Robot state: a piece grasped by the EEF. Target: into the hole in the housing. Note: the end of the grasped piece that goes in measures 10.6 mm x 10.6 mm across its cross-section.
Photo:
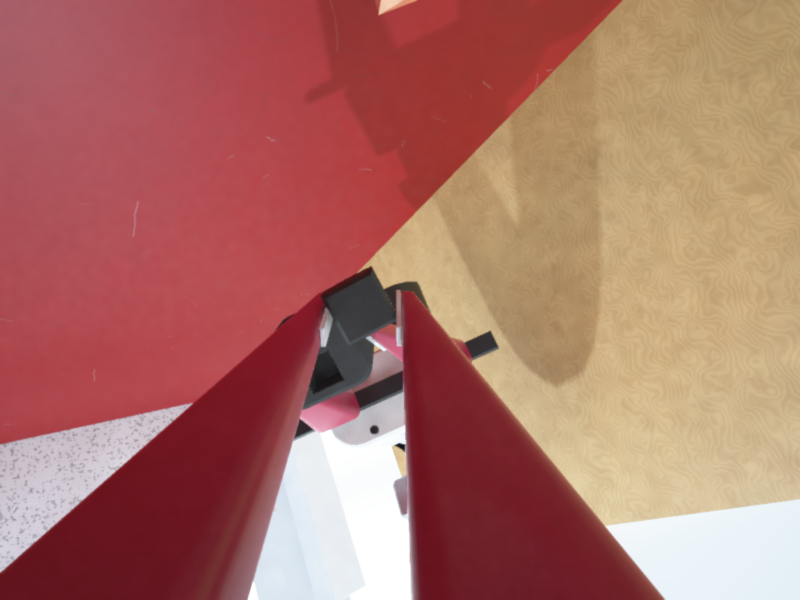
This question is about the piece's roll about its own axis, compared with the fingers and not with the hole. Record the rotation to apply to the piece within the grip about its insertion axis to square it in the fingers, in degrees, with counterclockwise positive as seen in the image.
-27°
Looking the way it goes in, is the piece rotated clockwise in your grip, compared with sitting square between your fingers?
No
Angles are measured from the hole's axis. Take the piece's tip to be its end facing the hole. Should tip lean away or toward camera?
toward
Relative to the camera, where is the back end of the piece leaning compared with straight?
Toward the camera
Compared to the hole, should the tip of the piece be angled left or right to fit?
Right.
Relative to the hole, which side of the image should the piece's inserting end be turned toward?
Right
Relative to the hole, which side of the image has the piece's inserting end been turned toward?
Left
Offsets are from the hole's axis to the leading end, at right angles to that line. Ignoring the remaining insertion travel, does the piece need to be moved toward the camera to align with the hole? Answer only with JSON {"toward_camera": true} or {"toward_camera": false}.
{"toward_camera": false}
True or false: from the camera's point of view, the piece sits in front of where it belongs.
True
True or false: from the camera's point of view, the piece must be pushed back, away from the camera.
True
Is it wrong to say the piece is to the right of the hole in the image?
No
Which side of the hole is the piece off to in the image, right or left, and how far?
Right, 4 mm
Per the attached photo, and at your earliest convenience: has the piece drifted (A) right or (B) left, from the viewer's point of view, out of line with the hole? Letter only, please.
A
